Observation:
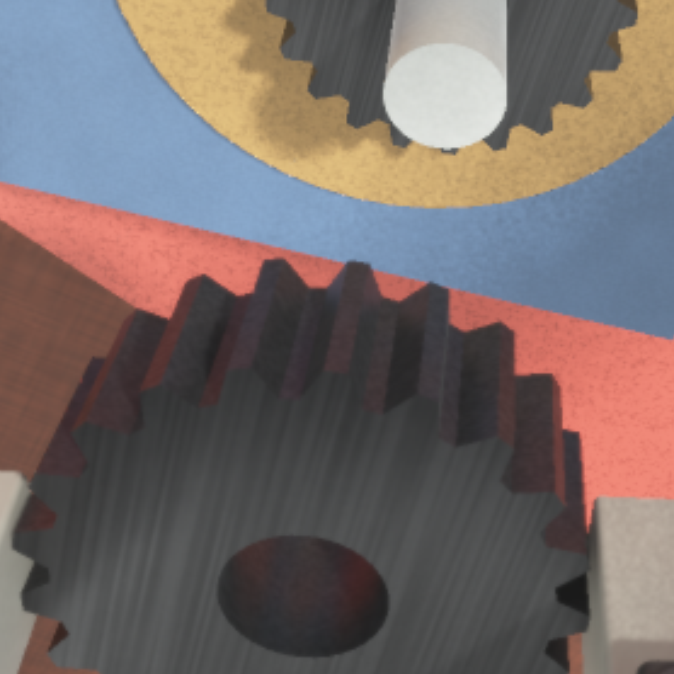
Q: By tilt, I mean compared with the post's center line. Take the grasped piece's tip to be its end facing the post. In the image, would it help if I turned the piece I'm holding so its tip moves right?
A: No

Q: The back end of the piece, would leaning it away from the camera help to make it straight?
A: Yes

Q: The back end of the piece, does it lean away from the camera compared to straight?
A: No

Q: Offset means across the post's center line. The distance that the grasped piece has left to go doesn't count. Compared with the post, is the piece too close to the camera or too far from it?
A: Too far

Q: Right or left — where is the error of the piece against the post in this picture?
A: Left
